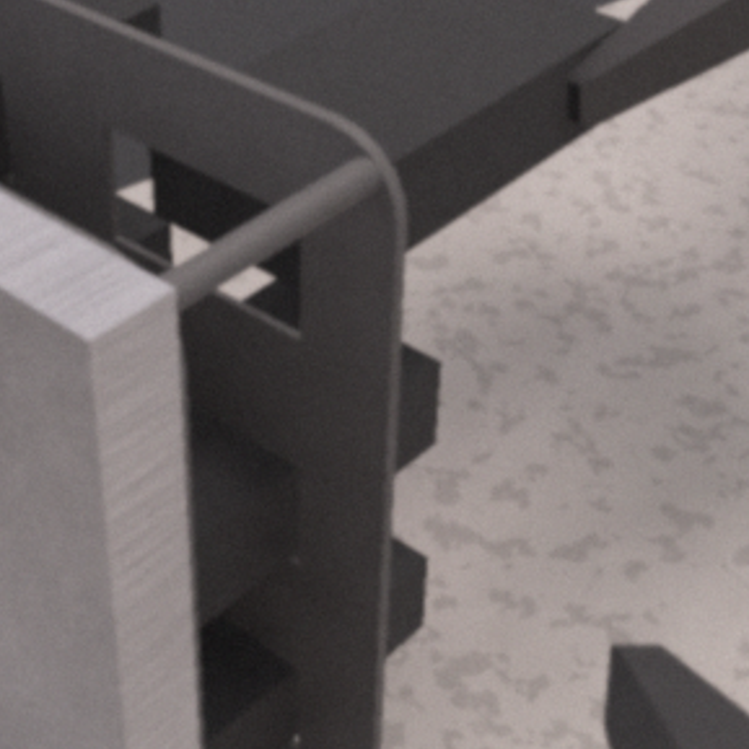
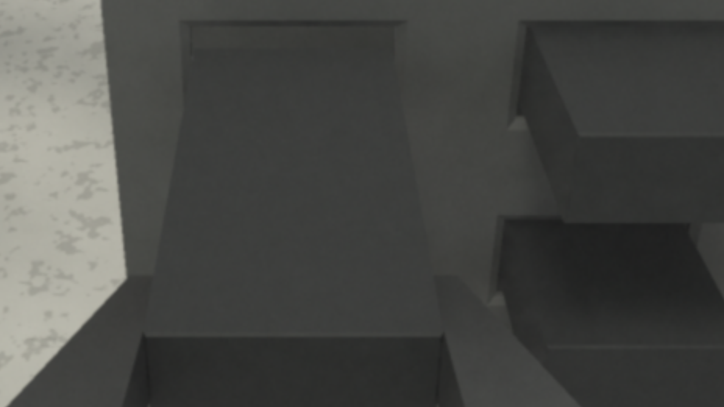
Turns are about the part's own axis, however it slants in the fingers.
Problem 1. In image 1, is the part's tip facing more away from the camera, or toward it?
toward
